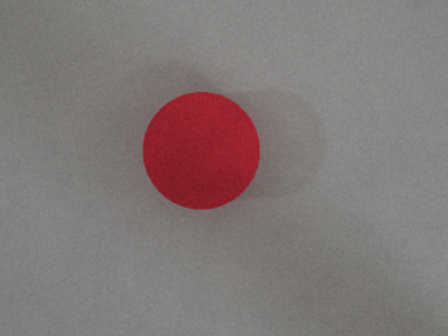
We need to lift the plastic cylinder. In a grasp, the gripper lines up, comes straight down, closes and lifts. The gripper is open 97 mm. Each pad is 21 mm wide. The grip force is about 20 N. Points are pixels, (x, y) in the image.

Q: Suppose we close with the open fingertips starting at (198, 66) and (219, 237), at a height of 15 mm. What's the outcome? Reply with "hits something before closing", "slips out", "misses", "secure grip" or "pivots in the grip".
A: secure grip
